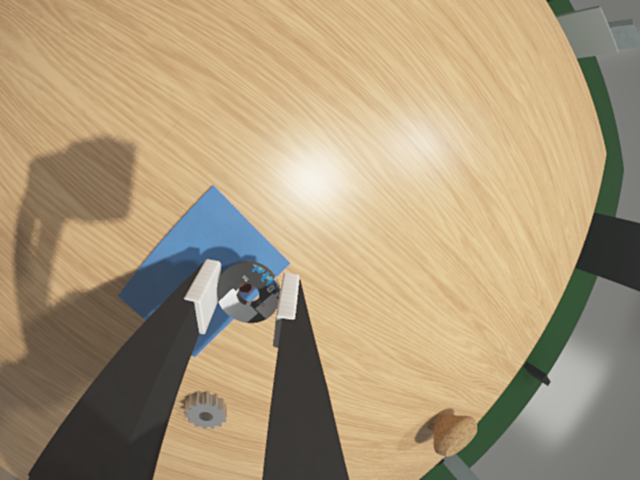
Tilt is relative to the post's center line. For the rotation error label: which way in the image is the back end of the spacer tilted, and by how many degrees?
Left, 14°
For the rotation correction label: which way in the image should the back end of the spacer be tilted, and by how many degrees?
Right, 14°
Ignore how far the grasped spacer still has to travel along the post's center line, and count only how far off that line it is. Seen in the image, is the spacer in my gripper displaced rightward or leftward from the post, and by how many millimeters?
Rightward, 1.7 mm
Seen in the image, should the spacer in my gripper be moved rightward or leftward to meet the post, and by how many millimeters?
Leftward, 1.7 mm
